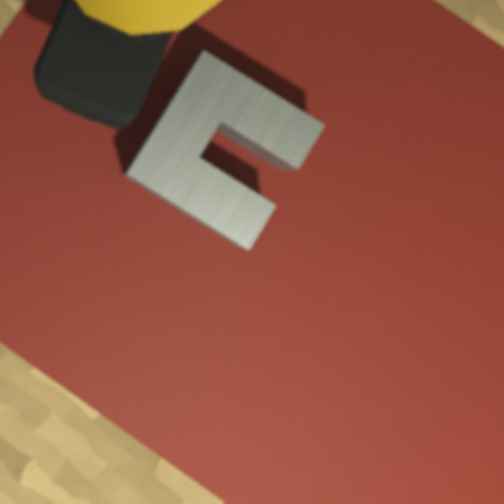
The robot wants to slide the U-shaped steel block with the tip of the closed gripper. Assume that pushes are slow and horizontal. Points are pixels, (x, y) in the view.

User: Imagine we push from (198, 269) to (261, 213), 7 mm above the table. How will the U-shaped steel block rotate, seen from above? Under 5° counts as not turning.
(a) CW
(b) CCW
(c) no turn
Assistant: b
